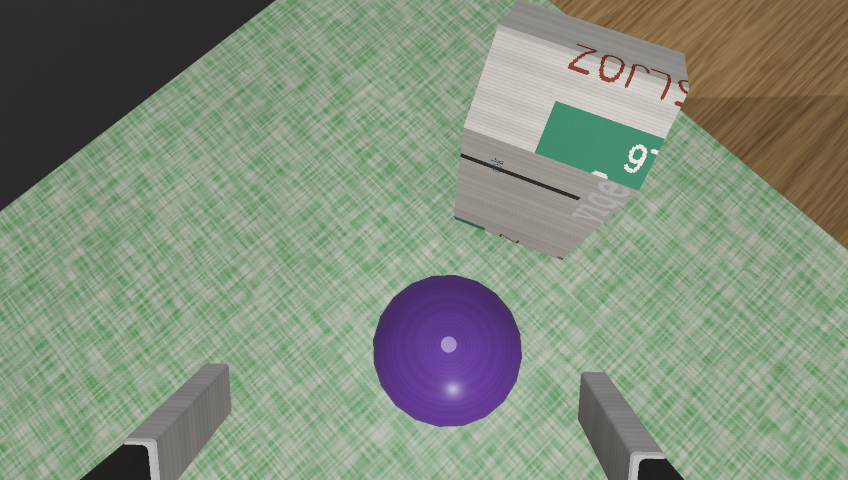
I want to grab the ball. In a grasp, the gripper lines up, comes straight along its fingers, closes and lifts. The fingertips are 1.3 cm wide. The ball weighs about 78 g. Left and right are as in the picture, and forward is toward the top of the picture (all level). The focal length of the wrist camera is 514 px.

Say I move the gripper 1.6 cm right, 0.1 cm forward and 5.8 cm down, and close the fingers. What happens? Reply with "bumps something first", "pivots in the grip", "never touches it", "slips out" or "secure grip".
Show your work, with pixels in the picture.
Open fingertips: (323, 380) and (580, 386)
Their height above the table: 3.5 cm
Way in: clear.
The fingers overlap it by 2.2 cm from their tips.
Width at the pads: 5.7 cm
Once gripped, the pads press on it about 20° from head-on.
Weight: about 78 g
Center of mass: (447, 348)
The pads can hold that.
Answer: secure grip
